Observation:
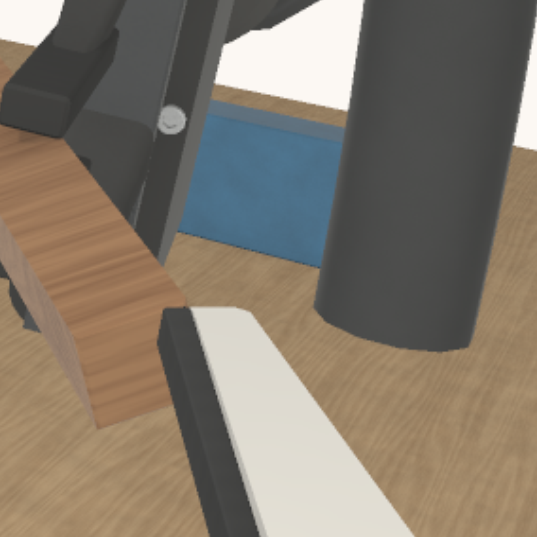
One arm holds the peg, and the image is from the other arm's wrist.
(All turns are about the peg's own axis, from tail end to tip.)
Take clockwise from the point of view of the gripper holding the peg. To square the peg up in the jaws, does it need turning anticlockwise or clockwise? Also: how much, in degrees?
anticlockwise, 24 degrees

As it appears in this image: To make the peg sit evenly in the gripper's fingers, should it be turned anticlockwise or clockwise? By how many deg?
clockwise, 24 degrees

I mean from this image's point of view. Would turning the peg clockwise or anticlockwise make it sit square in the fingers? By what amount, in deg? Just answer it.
clockwise, 24 degrees
